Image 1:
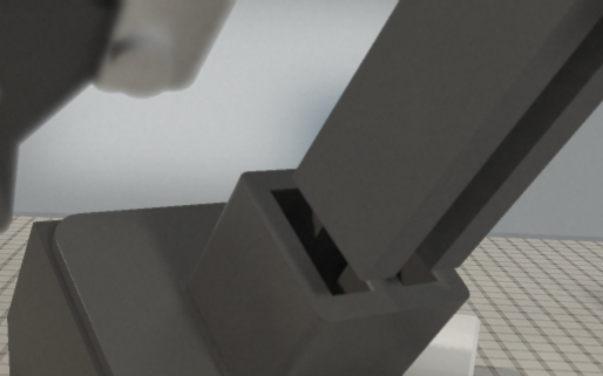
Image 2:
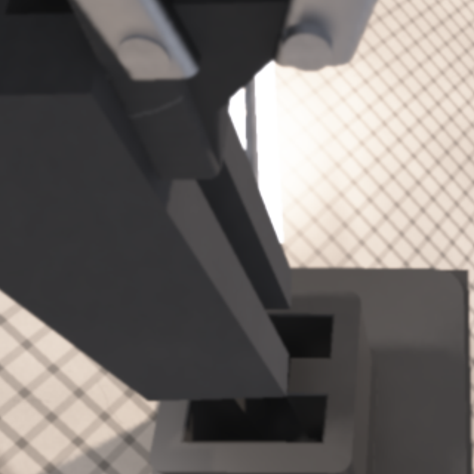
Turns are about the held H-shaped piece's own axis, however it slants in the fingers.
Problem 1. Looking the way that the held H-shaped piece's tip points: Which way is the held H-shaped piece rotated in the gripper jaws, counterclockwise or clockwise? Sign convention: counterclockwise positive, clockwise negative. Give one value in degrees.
0
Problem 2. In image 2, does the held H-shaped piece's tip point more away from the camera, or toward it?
away
